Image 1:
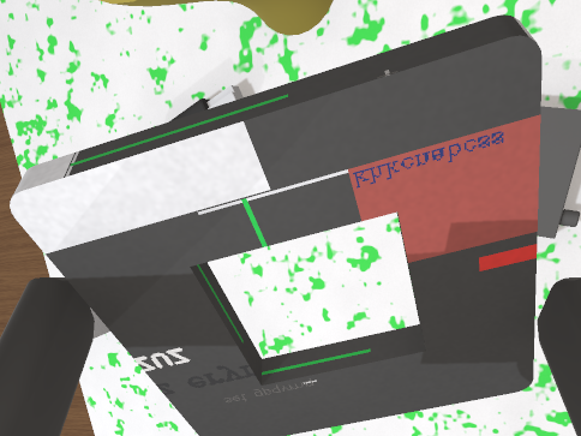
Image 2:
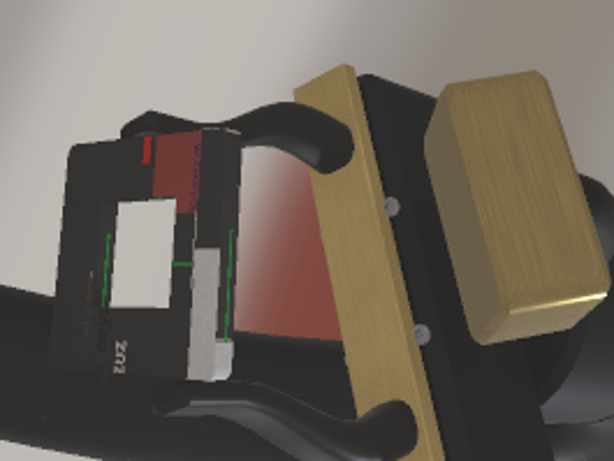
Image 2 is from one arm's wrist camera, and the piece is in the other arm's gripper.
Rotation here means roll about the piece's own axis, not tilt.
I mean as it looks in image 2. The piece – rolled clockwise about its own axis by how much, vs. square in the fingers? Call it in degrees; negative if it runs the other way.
17.0

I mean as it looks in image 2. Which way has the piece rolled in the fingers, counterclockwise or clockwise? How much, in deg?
17.0° clockwise
